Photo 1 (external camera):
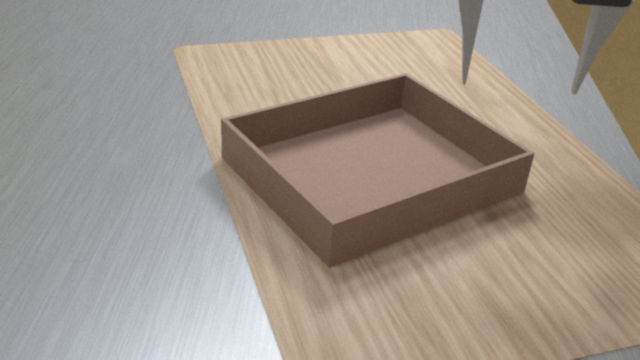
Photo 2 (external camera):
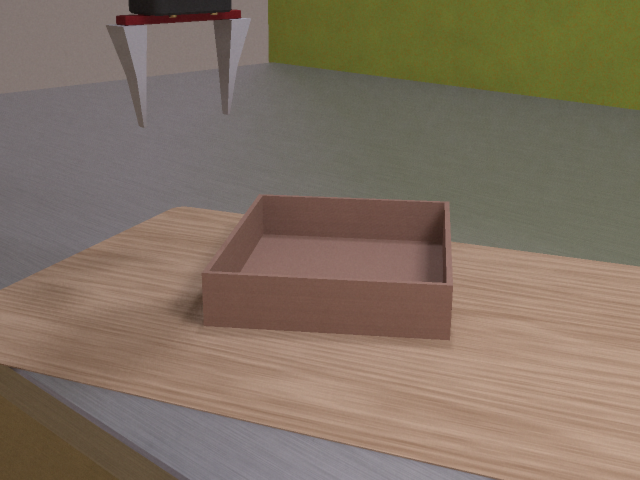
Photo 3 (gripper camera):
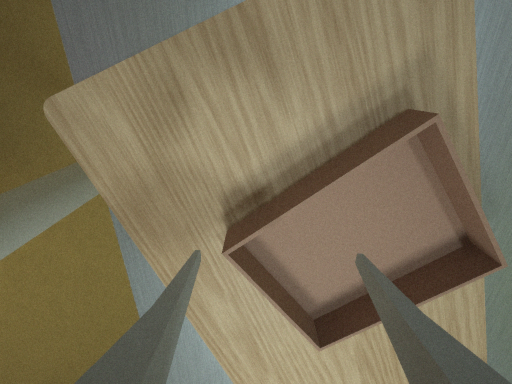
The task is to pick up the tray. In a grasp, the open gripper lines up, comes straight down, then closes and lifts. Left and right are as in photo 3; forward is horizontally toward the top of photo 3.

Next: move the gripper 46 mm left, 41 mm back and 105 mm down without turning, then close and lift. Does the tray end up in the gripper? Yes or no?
No

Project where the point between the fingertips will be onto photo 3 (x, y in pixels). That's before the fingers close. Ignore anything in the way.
[218, 218]

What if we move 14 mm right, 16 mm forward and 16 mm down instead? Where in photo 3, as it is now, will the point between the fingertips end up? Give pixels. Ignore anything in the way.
[306, 209]

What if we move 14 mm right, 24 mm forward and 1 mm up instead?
[314, 210]
